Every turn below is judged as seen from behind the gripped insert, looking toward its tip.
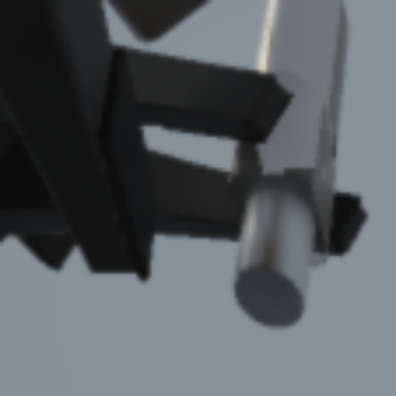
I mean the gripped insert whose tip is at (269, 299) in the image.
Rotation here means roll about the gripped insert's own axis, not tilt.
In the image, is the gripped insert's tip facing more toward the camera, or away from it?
Toward

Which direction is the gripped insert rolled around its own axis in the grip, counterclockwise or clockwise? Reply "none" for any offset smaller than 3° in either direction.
Counterclockwise

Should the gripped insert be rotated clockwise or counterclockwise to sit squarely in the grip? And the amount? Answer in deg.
Clockwise, 18°
